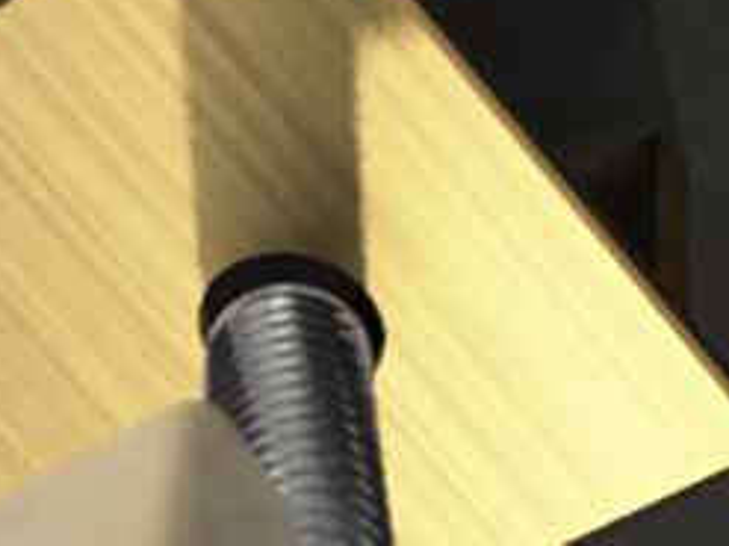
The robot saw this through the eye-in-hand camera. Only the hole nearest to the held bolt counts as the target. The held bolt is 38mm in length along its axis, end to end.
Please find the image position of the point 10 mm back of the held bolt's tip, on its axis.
[294, 483]

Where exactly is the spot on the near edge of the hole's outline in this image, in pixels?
[308, 255]

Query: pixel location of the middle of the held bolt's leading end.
[287, 356]

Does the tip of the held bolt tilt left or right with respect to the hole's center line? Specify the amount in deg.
9° left

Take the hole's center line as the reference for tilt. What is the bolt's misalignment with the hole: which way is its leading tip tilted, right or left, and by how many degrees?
Left, 9 degrees

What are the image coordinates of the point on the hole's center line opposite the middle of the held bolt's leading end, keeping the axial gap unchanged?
[284, 358]

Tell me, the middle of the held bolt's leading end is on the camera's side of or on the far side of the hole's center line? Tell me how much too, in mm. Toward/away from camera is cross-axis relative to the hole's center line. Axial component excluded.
0 mm

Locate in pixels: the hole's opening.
[291, 330]

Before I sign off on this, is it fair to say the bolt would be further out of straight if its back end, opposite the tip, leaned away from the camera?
No

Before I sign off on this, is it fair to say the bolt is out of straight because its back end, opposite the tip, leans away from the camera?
No

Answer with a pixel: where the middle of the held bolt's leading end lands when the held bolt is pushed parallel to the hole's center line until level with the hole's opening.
[293, 329]

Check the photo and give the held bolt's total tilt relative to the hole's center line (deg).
14
